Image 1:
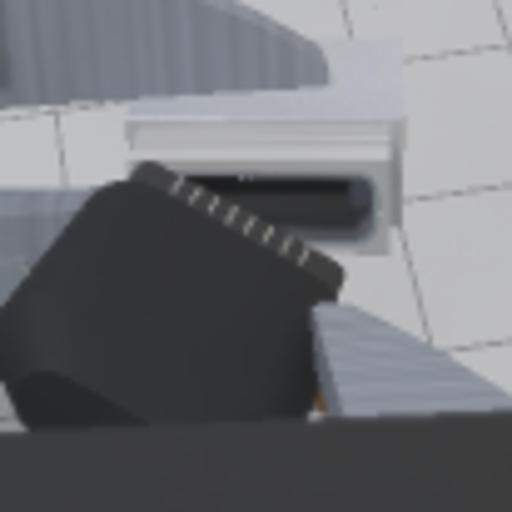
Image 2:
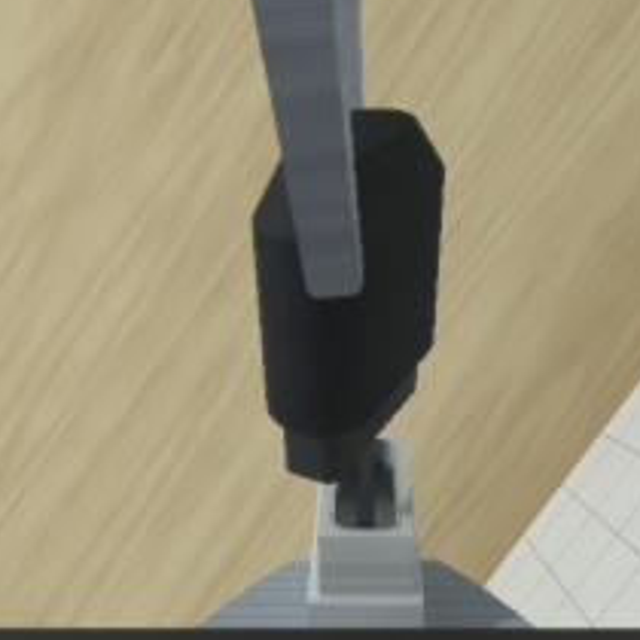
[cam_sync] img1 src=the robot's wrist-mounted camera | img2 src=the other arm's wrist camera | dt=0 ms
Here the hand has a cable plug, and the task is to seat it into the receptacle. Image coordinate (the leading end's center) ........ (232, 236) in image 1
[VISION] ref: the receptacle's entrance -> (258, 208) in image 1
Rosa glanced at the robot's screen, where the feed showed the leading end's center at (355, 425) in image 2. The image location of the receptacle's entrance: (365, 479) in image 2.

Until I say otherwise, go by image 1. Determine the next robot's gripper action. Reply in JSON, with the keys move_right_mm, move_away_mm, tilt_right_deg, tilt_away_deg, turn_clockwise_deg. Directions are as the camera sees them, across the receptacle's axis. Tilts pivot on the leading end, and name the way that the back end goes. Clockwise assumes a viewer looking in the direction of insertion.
{"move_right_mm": 2.2, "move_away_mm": 1.0, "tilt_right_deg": 10, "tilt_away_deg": -3, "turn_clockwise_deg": -27}
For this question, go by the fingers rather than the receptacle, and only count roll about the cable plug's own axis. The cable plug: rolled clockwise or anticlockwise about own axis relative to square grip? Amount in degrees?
clockwise, 24°
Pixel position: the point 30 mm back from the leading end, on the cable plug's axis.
(140, 392)
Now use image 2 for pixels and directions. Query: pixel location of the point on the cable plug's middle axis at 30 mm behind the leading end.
(354, 203)
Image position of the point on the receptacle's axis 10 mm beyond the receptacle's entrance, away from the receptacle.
(365, 414)
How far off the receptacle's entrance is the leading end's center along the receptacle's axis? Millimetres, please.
9.2 mm
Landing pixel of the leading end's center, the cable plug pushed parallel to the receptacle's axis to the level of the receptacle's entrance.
(355, 486)
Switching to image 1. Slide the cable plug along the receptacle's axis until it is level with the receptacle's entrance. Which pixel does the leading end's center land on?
(240, 197)
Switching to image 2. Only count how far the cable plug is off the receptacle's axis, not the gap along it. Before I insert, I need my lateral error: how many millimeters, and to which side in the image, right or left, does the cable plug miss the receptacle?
1.4 mm, left
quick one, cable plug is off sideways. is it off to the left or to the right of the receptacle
to the left
